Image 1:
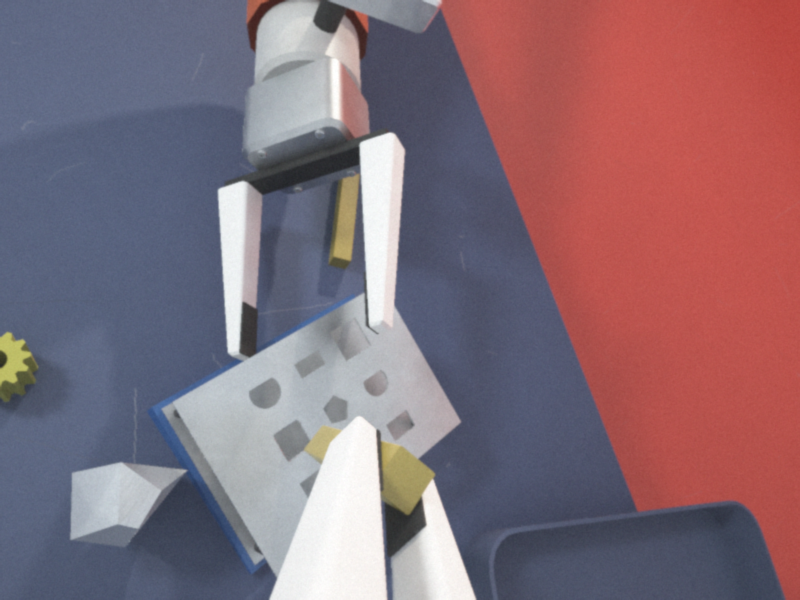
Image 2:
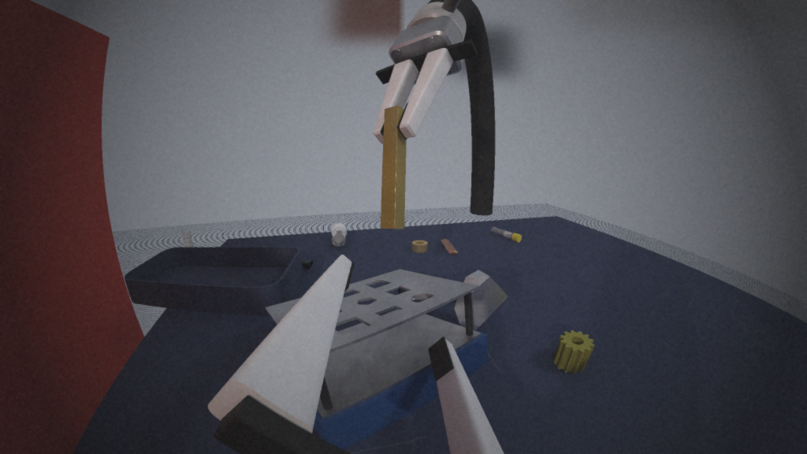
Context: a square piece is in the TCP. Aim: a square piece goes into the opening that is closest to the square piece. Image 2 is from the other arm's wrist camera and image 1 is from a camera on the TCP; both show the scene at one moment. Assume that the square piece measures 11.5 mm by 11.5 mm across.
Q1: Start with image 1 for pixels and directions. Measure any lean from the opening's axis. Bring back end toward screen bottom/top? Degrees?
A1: Toward screen top, 6°
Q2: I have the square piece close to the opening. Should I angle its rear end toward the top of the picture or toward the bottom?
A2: Top
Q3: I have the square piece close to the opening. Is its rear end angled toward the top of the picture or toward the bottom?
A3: Bottom
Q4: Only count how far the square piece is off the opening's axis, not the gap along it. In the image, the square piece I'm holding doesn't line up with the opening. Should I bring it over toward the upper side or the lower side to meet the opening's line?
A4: upper
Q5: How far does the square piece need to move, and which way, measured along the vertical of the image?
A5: 3.4 mm toward the top
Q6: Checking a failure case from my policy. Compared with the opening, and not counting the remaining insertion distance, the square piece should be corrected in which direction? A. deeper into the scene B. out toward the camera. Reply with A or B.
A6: A
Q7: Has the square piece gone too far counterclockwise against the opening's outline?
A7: Yes
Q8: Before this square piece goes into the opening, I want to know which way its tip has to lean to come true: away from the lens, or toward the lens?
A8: Toward the lens
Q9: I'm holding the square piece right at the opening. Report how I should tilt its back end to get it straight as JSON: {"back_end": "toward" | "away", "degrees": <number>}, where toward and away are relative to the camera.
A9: {"back_end": "away", "degrees": 9}
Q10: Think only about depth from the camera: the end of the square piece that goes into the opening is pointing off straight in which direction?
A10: Away from the camera
